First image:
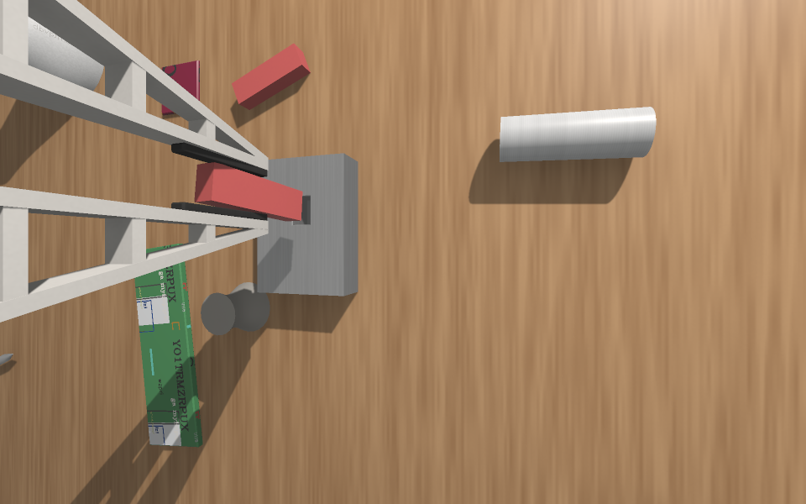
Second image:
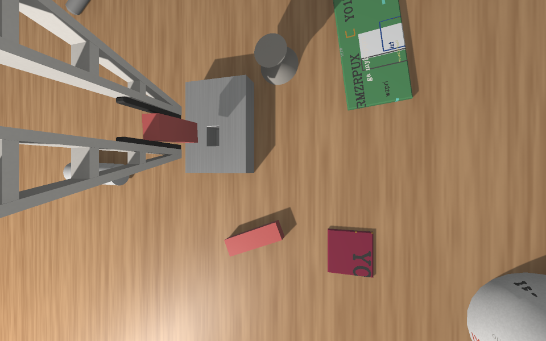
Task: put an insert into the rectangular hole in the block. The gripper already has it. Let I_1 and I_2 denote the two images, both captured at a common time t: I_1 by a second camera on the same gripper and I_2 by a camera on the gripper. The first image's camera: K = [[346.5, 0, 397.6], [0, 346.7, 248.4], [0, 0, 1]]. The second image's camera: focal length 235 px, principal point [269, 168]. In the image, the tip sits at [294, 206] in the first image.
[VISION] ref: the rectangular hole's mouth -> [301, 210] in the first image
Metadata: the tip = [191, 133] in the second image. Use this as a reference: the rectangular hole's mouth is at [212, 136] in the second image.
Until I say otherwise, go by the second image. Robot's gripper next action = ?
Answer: Swing the insert's rear end 2° toward the top of the picture and 10° to the far side, pivoting on its tip. Shift the insert 1 mm toward the top of the picture and 6 mm to the near side. Then push it straight in.
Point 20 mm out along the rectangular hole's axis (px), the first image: [271, 204]
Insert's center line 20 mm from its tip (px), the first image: [251, 195]
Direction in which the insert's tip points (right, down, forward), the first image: [0.43, 0.08, 0.90]
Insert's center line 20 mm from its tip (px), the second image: [172, 130]
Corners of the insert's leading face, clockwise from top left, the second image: [184, 123], [197, 122], [198, 142], [185, 143]
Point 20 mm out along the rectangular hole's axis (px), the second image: [193, 131]
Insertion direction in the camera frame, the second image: [0.28, 0.00, 0.96]
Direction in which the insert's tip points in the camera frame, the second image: [0.13, -0.08, 0.99]
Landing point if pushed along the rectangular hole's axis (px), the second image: [204, 136]
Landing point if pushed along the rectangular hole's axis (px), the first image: [313, 210]
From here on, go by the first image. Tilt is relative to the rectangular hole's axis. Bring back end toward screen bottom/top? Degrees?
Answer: Toward screen bottom, 3°
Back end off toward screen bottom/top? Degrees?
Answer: Toward screen top, 3°
